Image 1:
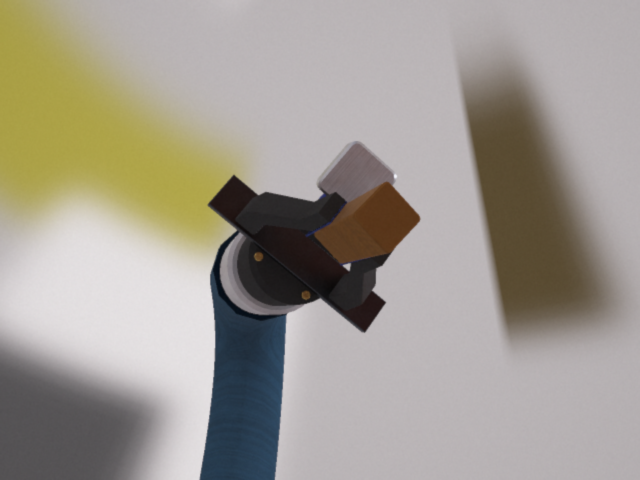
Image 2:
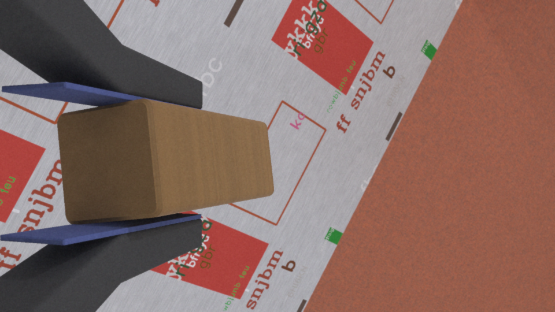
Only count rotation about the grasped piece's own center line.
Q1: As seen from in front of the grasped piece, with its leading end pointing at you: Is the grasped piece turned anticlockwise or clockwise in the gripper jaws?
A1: clockwise

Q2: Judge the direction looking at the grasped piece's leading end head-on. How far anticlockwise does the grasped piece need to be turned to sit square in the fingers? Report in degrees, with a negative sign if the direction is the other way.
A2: 6.8

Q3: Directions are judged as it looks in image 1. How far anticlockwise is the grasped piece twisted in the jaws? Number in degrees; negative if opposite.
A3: -6.8

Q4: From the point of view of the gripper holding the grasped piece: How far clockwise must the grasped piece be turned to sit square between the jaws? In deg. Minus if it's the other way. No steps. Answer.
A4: 6.8

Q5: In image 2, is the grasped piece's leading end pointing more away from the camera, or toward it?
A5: away
